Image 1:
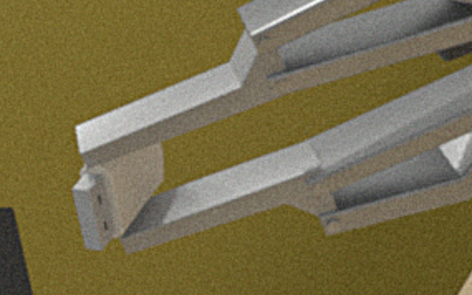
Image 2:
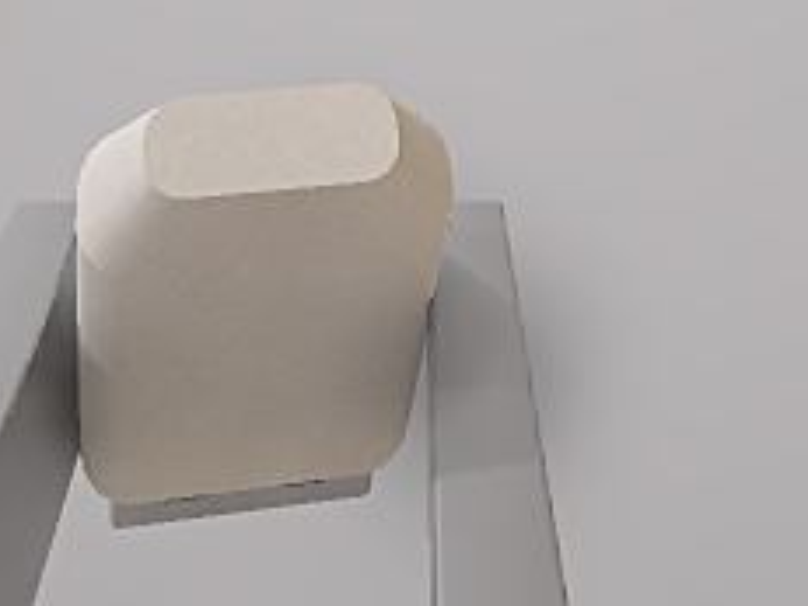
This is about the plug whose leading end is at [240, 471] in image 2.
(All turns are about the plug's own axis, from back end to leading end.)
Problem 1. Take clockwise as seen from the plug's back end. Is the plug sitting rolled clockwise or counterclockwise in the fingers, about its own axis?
Counterclockwise
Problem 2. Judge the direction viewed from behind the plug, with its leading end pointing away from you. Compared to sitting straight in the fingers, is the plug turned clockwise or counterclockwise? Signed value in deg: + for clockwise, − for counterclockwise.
-8.8
